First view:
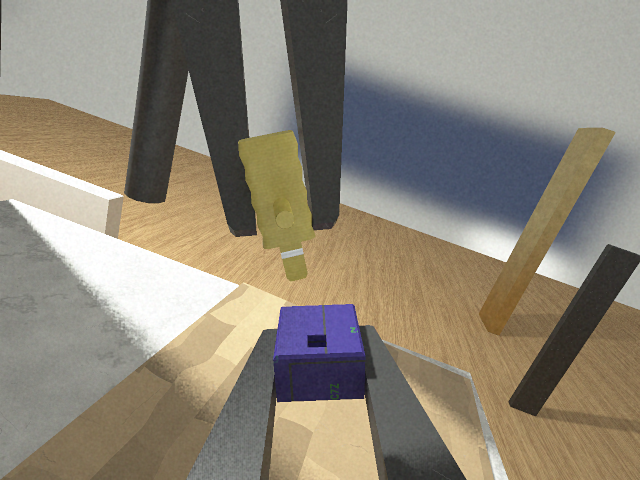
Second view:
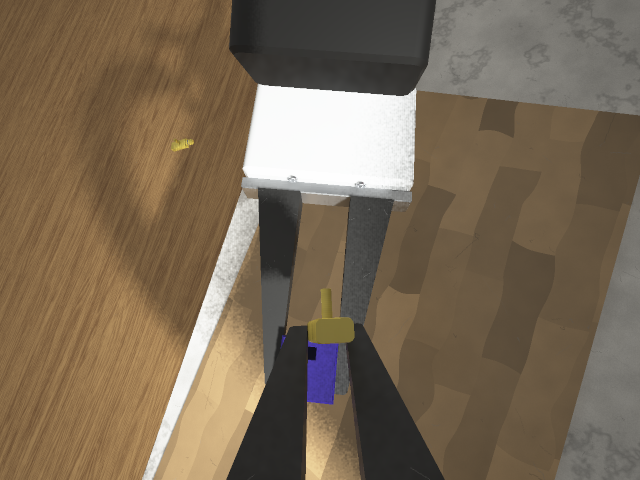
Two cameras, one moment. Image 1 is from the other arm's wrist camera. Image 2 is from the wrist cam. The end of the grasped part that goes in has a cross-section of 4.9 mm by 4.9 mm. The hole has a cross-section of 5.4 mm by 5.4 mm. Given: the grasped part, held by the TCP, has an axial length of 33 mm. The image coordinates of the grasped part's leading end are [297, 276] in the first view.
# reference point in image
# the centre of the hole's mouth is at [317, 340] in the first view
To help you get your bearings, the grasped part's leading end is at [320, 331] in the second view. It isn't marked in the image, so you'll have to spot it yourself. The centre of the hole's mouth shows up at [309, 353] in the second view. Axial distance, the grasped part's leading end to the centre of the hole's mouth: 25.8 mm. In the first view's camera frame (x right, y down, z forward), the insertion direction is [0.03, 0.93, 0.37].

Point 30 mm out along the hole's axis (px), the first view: [313, 244]
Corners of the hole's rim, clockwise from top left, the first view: [307, 335], [326, 334], [326, 346], [307, 347]
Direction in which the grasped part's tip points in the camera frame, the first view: [0.17, 0.91, 0.37]
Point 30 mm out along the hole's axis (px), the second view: [306, 356]
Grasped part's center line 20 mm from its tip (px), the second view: [328, 330]
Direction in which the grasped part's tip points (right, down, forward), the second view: [-0.13, 0.25, 0.96]
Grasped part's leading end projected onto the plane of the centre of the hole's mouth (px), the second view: [321, 332]
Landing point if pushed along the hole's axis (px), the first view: [302, 363]
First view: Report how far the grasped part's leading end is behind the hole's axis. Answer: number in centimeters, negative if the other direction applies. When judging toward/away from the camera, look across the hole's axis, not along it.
-0.92
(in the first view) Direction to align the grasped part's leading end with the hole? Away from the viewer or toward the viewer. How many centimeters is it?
Away, 0.92 cm
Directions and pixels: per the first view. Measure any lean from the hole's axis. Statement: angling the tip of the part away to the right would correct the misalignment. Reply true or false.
false
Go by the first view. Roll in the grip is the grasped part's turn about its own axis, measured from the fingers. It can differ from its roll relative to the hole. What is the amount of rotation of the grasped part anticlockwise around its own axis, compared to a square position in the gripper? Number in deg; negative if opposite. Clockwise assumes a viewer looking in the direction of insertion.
0
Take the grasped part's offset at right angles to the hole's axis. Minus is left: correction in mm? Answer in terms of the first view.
4.3 mm
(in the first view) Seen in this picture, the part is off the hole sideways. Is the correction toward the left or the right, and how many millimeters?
Toward the right, 4.3 mm
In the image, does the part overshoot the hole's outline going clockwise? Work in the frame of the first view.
No.
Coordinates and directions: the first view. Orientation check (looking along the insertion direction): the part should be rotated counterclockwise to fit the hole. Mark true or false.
False
